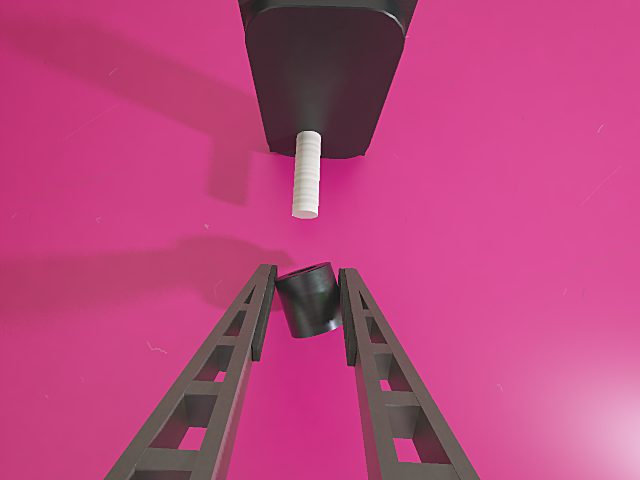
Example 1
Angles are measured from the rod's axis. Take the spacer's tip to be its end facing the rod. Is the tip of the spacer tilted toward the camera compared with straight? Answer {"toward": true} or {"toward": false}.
{"toward": true}
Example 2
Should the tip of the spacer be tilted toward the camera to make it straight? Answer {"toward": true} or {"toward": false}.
{"toward": false}
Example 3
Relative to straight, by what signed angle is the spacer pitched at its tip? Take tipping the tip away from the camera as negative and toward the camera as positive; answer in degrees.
+14°
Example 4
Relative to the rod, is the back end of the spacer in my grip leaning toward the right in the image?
Yes
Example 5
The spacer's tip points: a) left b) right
a
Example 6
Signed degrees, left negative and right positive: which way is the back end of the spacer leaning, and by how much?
+21°
